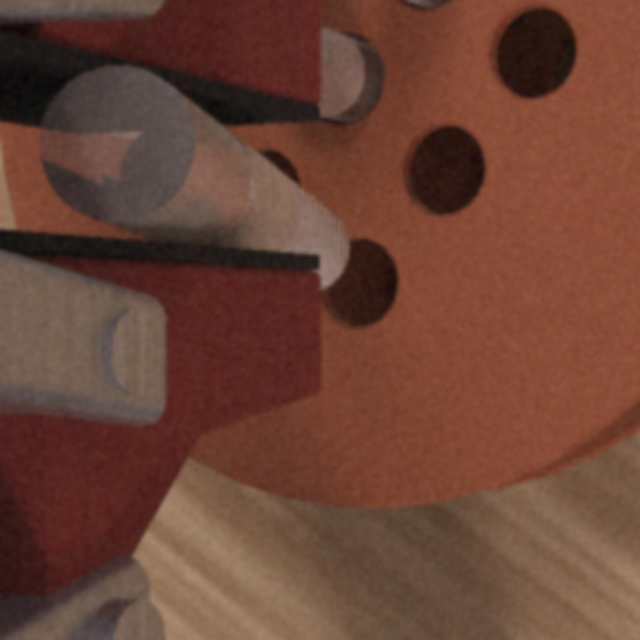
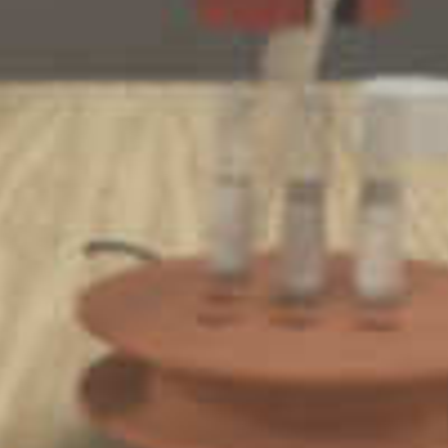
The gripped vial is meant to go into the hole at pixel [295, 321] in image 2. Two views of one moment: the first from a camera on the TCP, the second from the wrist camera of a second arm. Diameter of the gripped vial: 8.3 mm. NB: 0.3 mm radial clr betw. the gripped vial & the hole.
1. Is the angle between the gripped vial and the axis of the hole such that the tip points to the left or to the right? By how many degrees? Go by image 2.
14 degrees left

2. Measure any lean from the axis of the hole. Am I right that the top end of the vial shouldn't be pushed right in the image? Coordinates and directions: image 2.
Yes

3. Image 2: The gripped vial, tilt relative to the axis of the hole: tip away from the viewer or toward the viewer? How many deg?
15 degrees away

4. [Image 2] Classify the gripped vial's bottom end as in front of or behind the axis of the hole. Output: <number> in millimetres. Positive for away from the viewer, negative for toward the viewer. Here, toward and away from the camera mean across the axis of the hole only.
0.4

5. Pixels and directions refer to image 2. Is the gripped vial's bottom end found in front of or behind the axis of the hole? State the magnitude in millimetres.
0.4 mm behind

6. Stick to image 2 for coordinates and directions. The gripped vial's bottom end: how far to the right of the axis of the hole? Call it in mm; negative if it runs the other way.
-10.8

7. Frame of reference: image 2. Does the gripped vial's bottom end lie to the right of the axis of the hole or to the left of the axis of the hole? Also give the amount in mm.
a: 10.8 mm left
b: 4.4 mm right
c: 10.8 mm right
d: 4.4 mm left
a
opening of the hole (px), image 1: (441, 169)
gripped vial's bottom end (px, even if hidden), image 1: (305, 248)
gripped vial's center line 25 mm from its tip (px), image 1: (256, 221)
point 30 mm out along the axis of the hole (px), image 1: (292, 136)
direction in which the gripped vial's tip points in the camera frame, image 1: [0.03, 0.03, 1.00]
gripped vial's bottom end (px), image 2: (238, 237)
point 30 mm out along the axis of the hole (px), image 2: (301, 156)
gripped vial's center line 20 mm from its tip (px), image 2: (267, 137)
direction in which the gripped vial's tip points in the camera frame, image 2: [-0.20, 0.81, 0.55]
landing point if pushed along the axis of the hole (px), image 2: (236, 319)
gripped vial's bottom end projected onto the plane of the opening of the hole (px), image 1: (378, 255)
